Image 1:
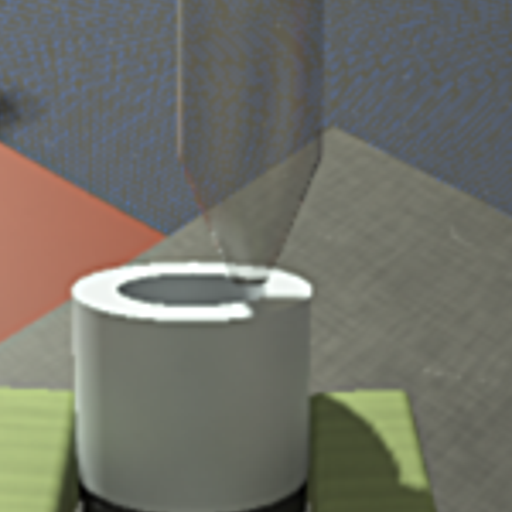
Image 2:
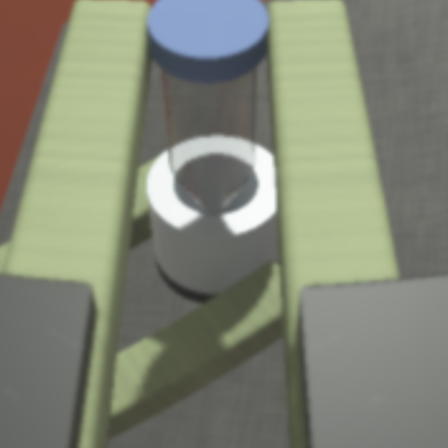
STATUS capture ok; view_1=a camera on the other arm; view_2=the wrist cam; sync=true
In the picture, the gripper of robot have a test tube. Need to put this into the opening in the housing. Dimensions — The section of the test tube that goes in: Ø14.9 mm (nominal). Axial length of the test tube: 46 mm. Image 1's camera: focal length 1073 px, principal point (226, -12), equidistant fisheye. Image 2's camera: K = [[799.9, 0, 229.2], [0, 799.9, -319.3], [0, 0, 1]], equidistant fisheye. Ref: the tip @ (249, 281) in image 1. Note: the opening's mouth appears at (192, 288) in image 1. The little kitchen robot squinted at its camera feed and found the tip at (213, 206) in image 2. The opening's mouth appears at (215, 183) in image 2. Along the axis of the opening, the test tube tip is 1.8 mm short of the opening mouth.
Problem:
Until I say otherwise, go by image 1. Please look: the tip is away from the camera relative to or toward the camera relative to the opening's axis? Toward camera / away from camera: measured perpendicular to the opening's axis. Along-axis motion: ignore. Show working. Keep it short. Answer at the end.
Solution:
Image 1: tip at (249, 281), opening at (192, 288)
Image 2: tip at (213, 206), opening at (215, 183)
Let g be the gap along the axis, d the offset away from image 1's camera, and s the offset to the right in image 1
s ≈ 6.2 mm
In image 1 it looks 0.7 mm out along the axis: 0.97 g + 0.24 d - 0.01 s = 0.7
In image 2 it looks -0.5 mm across the axis (right is positive): 0.87 d + 0.49 s = -0.5
Solving: g = 1.8 mm, d = -4.1 mm
Answer: Toward
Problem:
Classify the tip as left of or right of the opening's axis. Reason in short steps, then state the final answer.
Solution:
Tip at (249, 281), opening at (192, 288)
Gap along the axis ≈ 1.8 mm
Pushed straight in, it lands at (249, 297)
Its miss has a component of 57.9 px right
Scale that way ≈ 9.38 px/mm
Offset = 57.9 / 9.38 = 6.2 mm
Answer: Right
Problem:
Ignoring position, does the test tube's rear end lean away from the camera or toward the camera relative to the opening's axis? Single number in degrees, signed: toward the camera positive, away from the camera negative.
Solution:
0
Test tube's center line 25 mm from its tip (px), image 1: (250, 43)
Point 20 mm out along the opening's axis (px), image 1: (191, 106)
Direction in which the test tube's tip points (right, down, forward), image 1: [0.00, 1.00, -0.04]
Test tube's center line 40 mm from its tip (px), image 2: (208, 48)
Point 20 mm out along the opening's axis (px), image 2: (214, 113)
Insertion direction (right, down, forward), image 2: [0.01, 0.97, 0.25]
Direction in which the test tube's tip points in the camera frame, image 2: [0.01, 0.97, 0.25]
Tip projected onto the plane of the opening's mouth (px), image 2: (213, 212)
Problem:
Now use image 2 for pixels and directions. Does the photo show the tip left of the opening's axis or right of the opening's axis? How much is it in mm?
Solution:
Left, 0.6 mm
